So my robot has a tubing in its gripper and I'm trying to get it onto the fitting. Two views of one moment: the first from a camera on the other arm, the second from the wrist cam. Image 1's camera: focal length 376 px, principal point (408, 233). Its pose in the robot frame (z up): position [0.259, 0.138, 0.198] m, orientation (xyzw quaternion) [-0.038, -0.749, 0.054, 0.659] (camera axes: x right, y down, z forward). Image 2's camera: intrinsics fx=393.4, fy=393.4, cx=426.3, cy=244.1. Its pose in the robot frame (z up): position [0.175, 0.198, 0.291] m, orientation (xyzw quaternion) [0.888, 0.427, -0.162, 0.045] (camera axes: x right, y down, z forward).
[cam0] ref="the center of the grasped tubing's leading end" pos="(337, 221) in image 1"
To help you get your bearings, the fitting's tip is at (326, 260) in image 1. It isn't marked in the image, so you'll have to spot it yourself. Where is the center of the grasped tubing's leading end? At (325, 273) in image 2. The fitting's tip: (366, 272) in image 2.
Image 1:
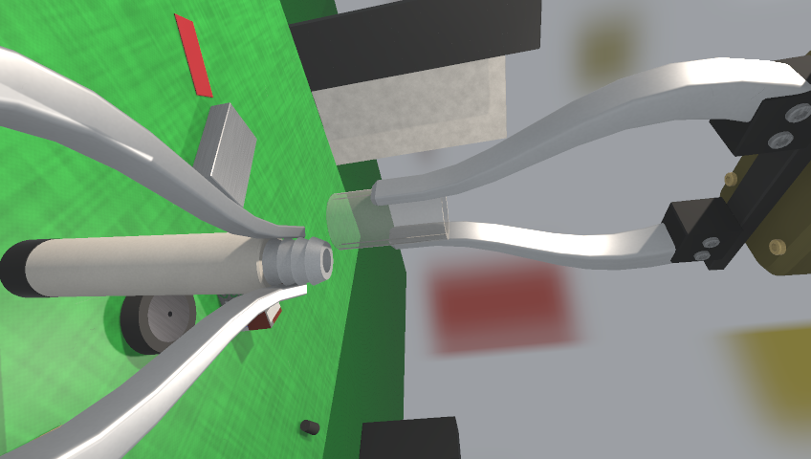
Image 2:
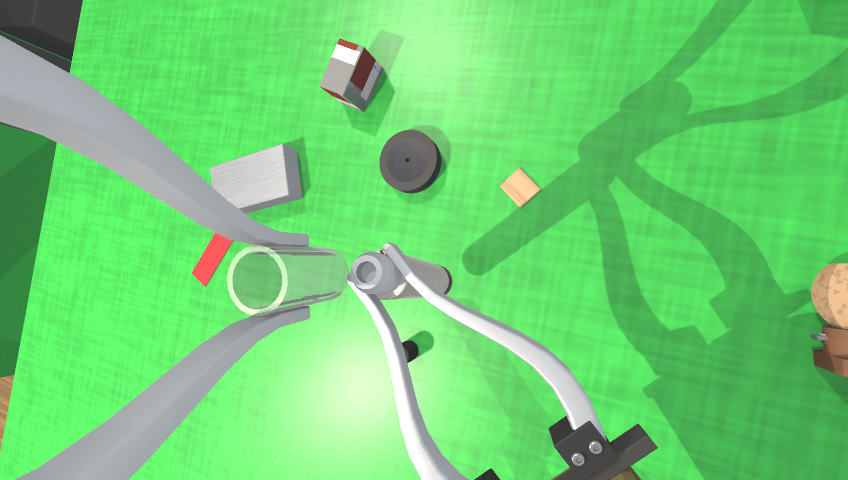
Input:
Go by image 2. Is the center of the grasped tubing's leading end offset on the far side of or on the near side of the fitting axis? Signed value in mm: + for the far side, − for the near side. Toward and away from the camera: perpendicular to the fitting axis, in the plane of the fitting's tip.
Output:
16.9
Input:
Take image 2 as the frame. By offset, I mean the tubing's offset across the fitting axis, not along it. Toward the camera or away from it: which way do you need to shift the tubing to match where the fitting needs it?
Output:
Toward
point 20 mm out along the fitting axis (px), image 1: (382, 259)
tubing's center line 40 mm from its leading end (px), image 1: (443, 210)
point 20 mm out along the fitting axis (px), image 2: (342, 268)
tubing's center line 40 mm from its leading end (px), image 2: (258, 280)
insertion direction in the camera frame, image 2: [0.25, 0.12, 0.96]
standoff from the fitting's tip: 1.2 mm
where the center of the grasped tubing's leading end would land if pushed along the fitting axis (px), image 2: (326, 274)
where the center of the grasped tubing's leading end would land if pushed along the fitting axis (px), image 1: (334, 222)
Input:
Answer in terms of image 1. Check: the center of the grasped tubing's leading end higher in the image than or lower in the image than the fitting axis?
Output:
higher
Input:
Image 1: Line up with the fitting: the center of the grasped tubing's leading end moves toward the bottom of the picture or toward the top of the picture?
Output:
down
